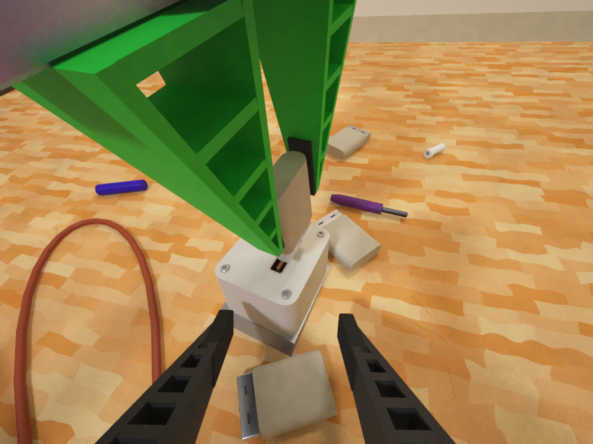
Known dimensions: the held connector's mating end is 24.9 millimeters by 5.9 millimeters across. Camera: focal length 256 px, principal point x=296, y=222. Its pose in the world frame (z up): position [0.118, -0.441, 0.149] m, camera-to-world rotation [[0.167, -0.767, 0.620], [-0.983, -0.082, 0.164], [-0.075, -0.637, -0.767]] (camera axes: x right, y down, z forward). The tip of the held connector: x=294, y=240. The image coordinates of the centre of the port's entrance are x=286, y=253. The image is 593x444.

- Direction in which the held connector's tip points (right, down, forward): [0.11, 0.60, 0.79]
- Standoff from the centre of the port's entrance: 12 mm
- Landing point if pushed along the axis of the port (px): x=295, y=256
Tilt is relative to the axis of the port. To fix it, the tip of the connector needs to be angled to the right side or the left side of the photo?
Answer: It needs to be angled to the left side.
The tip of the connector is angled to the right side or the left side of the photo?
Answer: It is angled to the right side.
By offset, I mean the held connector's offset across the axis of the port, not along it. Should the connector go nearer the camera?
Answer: No
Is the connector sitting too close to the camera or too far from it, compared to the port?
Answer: Too close
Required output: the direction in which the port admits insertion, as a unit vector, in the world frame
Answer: [-0.14, 0.04, -0.99]
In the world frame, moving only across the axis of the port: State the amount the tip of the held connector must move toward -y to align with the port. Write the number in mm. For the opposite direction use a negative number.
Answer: -5
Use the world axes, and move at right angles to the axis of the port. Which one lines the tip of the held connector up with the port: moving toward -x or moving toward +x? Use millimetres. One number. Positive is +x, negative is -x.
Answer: 1
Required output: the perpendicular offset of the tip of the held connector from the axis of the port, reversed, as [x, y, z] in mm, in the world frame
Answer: [1.3, 4.7, 0.0]
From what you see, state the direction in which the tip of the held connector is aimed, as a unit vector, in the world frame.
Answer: [0.05, -0.03, -1.00]
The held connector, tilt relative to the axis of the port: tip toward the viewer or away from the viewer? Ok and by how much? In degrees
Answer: 10 deg away
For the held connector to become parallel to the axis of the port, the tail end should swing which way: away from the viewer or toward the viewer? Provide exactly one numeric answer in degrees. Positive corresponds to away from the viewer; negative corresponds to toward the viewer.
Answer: 10
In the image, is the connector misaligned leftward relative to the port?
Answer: No
